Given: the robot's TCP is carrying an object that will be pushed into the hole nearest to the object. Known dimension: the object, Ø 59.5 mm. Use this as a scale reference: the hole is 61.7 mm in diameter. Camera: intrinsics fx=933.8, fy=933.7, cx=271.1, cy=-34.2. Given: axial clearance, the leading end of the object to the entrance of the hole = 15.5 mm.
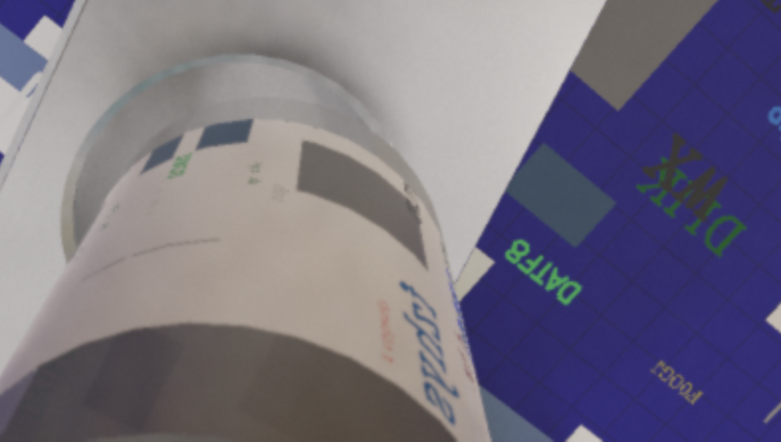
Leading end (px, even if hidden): (270, 258)
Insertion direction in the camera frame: [-0.07, -0.17, 0.98]
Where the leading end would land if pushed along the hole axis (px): (264, 219)
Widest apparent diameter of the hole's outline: 326 px
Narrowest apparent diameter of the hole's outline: 303 px
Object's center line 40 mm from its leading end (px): (247, 404)
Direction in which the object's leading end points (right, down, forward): [0.08, -0.17, 0.98]
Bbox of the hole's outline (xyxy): [71, 65, 396, 370]

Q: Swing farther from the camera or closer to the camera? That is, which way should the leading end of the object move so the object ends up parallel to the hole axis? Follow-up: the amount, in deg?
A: Closer, 1 deg
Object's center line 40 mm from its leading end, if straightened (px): (292, 404)
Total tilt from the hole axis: 9 deg
